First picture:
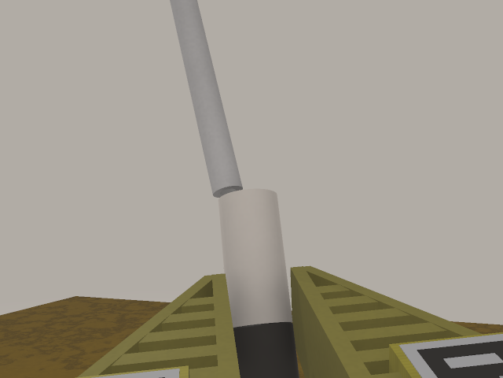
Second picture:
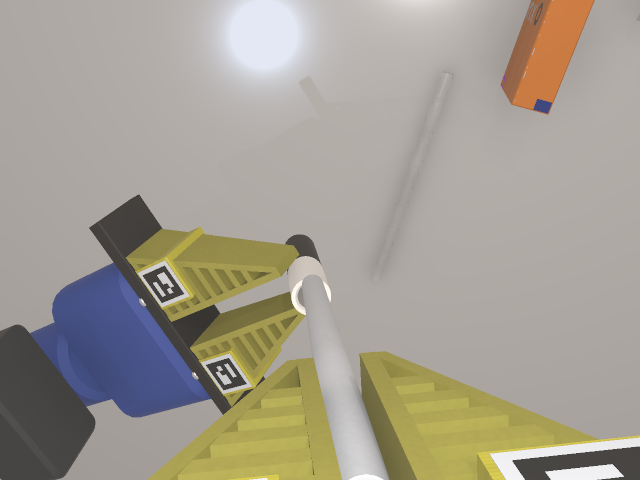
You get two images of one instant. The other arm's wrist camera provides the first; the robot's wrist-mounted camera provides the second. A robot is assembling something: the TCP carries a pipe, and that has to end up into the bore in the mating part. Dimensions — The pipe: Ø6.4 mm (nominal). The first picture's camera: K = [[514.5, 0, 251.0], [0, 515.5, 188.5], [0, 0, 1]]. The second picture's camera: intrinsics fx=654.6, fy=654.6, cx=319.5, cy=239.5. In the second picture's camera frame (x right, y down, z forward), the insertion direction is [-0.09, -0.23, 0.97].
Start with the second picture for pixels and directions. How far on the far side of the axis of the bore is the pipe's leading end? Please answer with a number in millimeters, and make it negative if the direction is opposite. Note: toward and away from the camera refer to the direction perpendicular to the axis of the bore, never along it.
-4
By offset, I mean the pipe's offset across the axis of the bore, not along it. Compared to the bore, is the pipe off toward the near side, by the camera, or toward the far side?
Toward the near side, 4 mm.
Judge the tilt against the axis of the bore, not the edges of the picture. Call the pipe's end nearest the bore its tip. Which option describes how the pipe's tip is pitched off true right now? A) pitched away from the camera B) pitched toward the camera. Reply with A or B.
A
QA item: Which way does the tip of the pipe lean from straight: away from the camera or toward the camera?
The tip leans 8° away from the camera.
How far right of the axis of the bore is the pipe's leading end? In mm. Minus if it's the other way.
+1
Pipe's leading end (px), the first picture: (227, 191)
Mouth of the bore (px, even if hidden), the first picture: (247, 198)
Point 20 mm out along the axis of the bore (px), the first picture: (238, 108)
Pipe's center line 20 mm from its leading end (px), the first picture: (208, 107)
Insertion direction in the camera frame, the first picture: [0.10, 0.95, -0.30]
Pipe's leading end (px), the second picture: (312, 284)
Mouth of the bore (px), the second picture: (311, 296)
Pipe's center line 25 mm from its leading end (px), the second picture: (316, 302)
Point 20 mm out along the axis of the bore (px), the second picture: (317, 320)
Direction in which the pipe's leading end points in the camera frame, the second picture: [-0.05, -0.11, 0.99]
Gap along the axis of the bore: 2 mm
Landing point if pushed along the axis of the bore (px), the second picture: (311, 282)
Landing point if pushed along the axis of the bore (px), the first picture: (228, 203)
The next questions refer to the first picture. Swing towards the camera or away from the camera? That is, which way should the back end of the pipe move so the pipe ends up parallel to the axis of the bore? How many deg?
1° towards
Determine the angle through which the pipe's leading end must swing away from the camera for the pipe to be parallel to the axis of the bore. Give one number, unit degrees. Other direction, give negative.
+1
